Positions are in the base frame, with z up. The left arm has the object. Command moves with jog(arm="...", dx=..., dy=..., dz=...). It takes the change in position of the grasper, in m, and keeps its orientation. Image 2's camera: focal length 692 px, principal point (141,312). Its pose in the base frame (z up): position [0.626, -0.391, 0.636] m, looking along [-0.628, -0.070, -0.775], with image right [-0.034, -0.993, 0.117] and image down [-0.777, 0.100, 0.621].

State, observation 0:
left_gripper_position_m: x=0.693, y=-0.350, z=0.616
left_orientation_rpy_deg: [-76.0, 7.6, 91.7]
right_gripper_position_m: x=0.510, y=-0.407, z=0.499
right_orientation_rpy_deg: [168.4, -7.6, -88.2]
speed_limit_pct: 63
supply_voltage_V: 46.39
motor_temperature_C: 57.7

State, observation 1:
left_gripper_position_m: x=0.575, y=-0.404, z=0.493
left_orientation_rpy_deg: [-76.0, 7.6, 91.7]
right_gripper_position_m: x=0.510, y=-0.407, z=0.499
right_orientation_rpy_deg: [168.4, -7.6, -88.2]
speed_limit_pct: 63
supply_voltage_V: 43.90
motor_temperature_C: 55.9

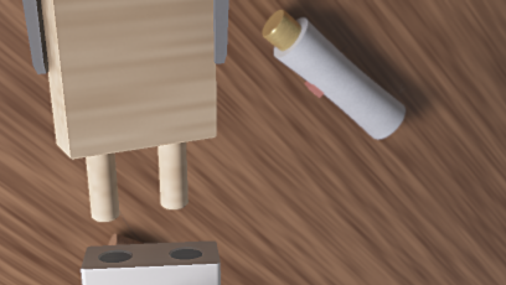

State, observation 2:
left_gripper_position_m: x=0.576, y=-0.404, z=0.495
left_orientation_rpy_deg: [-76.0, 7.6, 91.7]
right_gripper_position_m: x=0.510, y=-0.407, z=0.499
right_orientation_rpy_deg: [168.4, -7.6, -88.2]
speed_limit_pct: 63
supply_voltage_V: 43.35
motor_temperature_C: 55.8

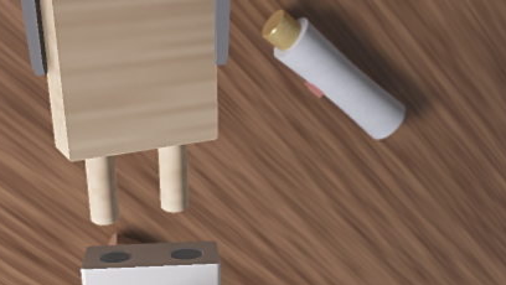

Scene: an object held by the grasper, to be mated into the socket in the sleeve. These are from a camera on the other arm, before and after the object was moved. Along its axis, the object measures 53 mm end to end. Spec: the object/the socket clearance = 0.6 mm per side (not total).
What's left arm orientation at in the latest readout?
[-76.0, 7.6, 91.7]

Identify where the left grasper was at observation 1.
x=0.575, y=-0.404, z=0.493

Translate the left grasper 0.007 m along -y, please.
jog(arm="left", dx=0.000, dy=-0.007, dz=0.000)

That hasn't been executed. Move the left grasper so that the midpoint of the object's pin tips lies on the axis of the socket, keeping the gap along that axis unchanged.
jog(arm="left", dx=0.000, dy=-0.002, dz=-0.001)
